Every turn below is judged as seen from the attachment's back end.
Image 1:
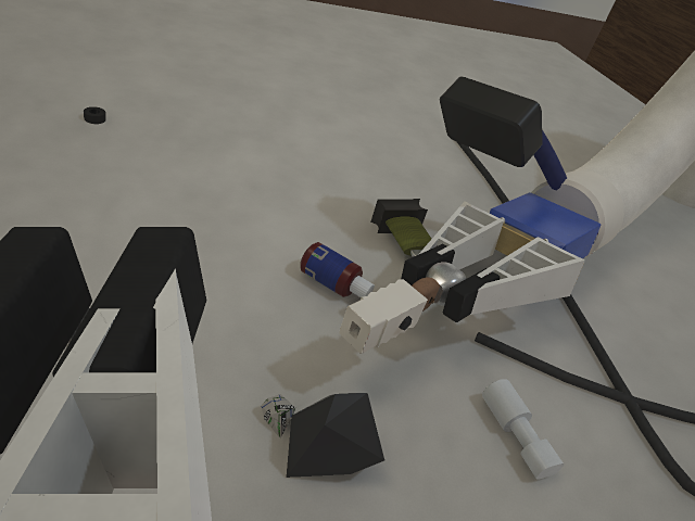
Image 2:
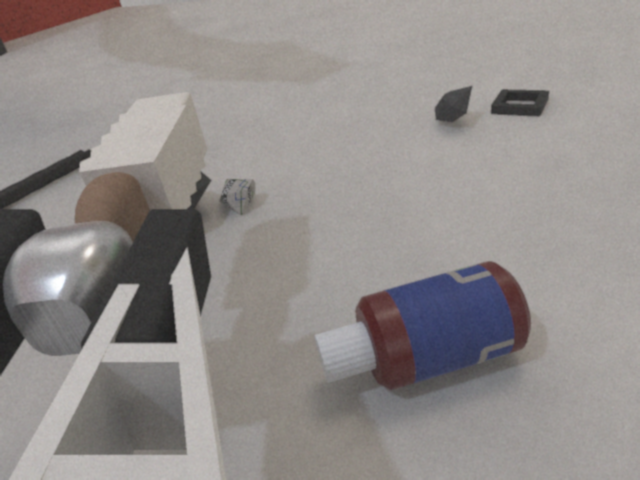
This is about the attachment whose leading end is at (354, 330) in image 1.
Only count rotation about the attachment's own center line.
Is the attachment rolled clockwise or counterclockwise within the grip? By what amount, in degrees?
Counterclockwise, 8 degrees
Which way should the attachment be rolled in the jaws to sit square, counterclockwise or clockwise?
Clockwise
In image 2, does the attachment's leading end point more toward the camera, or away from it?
Away
